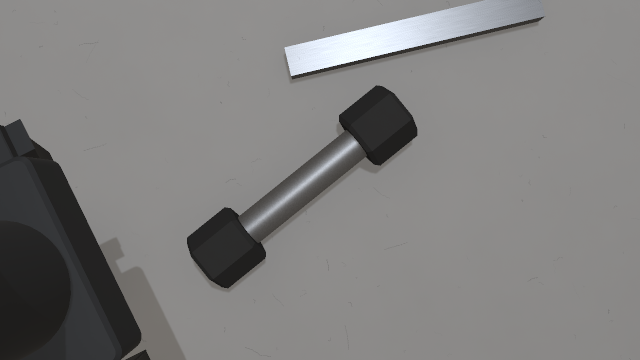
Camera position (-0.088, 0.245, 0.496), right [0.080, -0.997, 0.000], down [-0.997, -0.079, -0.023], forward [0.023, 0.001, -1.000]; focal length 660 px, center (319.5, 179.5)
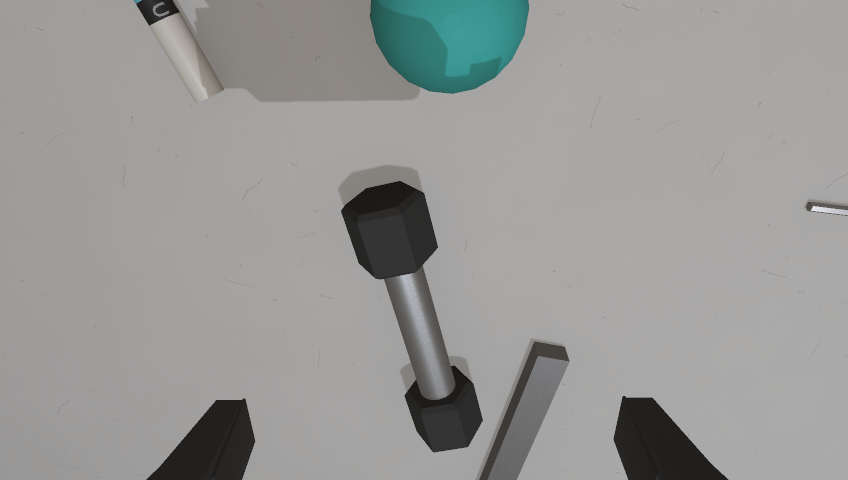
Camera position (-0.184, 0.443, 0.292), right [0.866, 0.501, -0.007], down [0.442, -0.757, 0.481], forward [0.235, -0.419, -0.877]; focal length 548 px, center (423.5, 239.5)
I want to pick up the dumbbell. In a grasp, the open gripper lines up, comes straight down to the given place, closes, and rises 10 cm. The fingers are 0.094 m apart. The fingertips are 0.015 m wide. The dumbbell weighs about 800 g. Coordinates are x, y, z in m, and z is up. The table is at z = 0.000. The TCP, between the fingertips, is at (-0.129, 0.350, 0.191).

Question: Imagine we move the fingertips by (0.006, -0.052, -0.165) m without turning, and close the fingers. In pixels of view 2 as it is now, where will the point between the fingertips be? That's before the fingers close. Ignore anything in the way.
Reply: (393, 254)

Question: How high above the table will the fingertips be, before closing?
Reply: 0.025 m

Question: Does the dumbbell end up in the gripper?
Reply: No.

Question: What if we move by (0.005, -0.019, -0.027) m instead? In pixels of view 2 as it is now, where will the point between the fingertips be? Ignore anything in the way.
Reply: (415, 394)

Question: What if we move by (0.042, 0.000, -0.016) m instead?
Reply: (555, 430)

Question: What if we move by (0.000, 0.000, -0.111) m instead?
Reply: (431, 222)

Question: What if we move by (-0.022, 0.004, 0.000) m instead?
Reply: (363, 376)

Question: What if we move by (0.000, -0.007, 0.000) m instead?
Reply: (420, 435)

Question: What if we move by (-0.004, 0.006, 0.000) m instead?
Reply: (430, 398)

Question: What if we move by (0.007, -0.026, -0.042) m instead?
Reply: (412, 379)
